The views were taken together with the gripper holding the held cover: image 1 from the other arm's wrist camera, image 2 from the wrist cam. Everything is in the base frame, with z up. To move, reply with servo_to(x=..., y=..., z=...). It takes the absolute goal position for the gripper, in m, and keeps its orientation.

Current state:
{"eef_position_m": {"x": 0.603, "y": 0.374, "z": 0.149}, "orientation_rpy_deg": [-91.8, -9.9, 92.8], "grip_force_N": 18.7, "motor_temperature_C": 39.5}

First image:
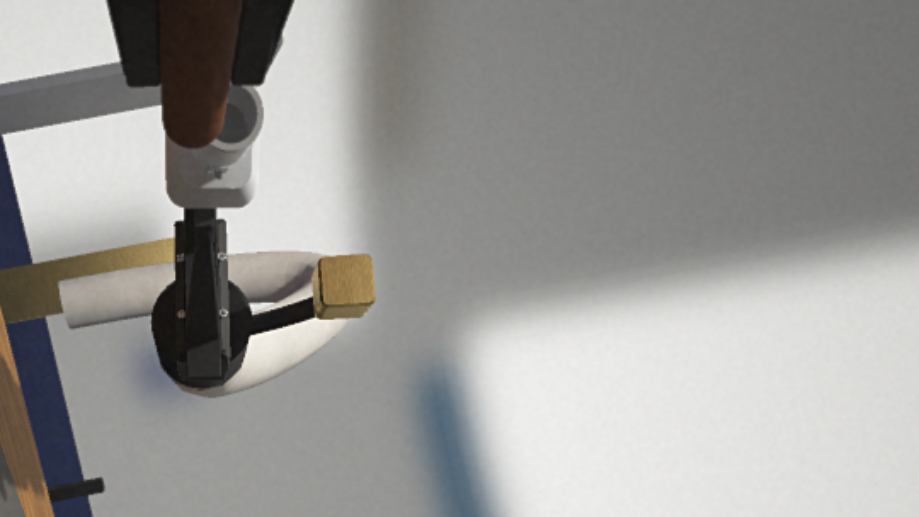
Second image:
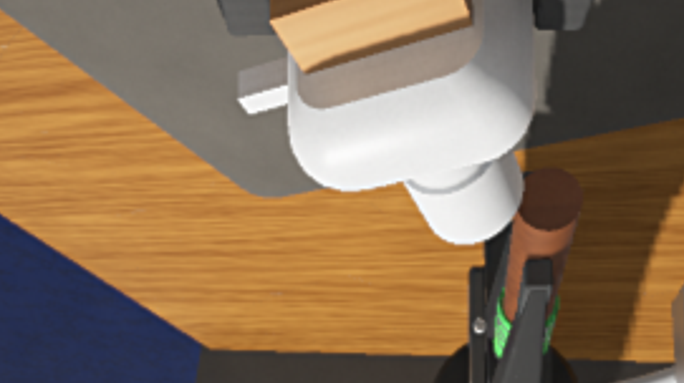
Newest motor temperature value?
39.5 C
